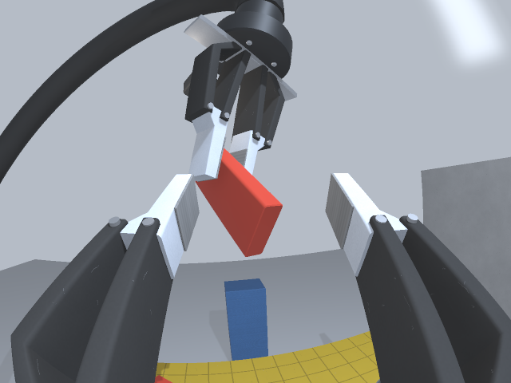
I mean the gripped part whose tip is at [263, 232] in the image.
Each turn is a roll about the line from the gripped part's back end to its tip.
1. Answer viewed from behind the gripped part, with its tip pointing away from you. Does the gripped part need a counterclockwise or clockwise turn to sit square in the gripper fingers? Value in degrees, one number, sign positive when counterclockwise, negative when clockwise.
20
